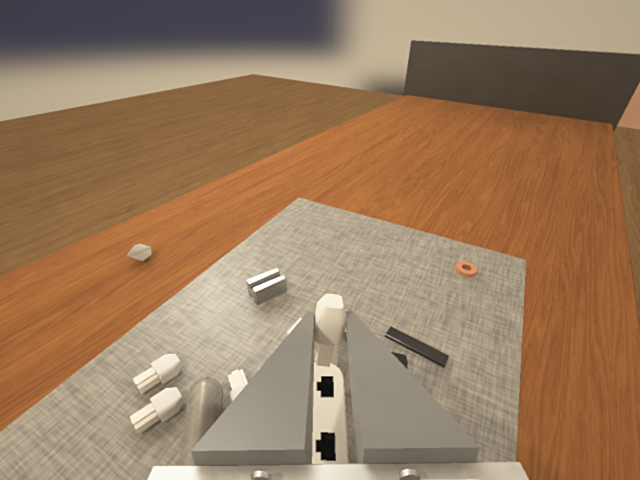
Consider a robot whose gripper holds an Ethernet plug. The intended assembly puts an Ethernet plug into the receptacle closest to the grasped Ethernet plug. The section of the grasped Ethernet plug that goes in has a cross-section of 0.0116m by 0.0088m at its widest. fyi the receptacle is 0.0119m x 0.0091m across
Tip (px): [322, 357]
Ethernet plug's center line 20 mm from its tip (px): [329, 324]
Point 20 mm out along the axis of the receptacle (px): [328, 363]
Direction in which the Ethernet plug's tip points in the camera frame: [-0.15, 0.91, 0.38]
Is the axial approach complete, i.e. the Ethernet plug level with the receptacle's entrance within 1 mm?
No
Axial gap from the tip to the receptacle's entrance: 23.4 mm
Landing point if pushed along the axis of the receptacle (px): [321, 384]
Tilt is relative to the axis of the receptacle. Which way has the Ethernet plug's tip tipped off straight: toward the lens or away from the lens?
Toward the lens, by 13°.
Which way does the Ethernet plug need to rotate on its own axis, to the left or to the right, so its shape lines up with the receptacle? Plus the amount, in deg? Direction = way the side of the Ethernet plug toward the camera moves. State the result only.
0 deg
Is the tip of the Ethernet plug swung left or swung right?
It's swung left.
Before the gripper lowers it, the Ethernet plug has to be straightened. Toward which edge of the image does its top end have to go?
Left
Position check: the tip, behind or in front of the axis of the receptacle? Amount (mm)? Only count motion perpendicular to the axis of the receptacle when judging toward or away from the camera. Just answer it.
0.8 mm behind
